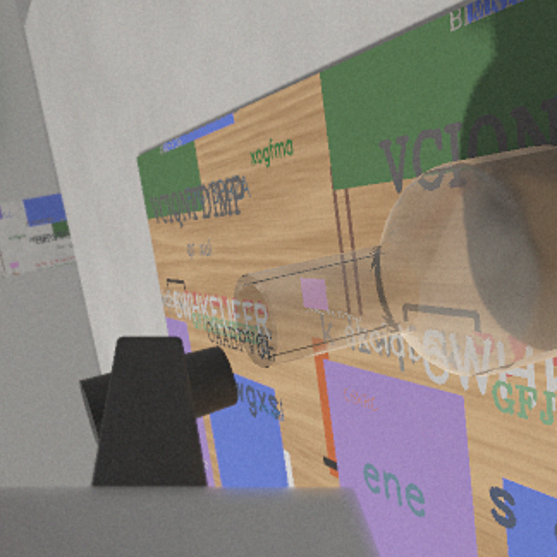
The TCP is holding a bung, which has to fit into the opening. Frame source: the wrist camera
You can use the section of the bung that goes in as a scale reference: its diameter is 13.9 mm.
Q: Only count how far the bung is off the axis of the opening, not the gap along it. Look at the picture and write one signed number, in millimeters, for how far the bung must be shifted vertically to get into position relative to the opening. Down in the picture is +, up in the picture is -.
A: -8.8 mm
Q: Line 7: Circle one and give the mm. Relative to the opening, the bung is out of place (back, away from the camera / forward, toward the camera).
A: Back, away from the camera, 12.7 mm
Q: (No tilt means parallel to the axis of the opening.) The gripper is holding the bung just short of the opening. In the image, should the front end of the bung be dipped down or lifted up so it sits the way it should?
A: down
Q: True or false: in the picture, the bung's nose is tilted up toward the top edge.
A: True
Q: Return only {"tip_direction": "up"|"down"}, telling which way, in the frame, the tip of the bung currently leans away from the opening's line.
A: {"tip_direction": "up"}
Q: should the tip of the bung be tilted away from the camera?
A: yes
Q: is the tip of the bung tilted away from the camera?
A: no
